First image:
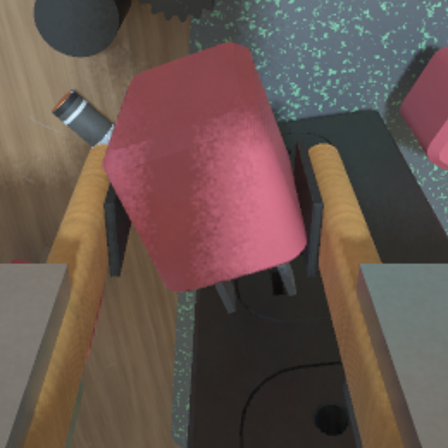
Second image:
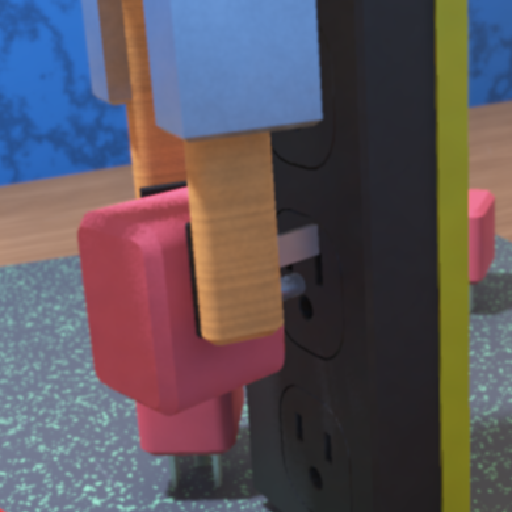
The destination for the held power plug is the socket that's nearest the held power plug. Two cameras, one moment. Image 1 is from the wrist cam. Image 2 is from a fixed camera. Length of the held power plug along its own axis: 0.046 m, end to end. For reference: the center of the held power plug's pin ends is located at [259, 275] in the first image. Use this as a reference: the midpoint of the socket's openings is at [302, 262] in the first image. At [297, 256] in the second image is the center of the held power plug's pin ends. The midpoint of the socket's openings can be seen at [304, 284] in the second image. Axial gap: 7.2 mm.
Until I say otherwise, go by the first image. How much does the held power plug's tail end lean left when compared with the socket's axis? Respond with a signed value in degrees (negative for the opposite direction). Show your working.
Tip at [259, 275]
30 mm back along its center line: [209, 160]
If it were straight, that would be at [239, 153]
The difference has a component of 30.5 px left
At about 5.25 px/mm, that's 30.5 / 5.25 = 5.8 mm
Its tail end leans asin(5.8 / 30) = 11° that way, so its tip points right
Answer: 11
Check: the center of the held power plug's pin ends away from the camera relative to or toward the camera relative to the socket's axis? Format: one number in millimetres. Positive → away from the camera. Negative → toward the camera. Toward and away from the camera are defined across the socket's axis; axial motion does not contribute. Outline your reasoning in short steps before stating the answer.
The first image: tip at [259, 275], socket at [302, 262]
The second image: tip at [297, 256], socket at [304, 284]
Let g be the gap along the axis, d the offset away from the first image's camera, and s the offset to the right in the first image
s ≈ -9.7 mm
In the first image it looks -1.7 mm out along the axis: 0.75 g + 0.66 d + 0.03 s = -1.7
In the second image it looks -6.0 mm across the axis (down is positive): 0.93 d - 0.37 s = -6.0
Solving: g = 7.2 mm, d = -10.3 mm
Answer: -10.3
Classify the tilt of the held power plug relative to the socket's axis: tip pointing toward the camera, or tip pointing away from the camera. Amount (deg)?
0°
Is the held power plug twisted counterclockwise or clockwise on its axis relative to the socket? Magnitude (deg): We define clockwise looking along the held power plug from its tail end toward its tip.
counterclockwise, 1°
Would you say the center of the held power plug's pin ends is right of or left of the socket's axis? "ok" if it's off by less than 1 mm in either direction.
left
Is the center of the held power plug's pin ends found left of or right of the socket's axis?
left
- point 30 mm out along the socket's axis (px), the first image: [288, 151]
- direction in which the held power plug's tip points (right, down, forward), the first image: [0.35, 0.86, 0.38]
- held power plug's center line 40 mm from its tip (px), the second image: [143, 307]
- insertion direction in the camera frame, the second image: [0.87, -0.20, 0.45]
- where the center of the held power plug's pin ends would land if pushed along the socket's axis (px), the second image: [325, 250]
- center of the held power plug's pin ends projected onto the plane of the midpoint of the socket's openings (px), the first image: [264, 301]
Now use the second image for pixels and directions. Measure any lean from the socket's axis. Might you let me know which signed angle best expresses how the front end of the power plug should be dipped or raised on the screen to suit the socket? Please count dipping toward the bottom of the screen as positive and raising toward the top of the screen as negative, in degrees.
+4°
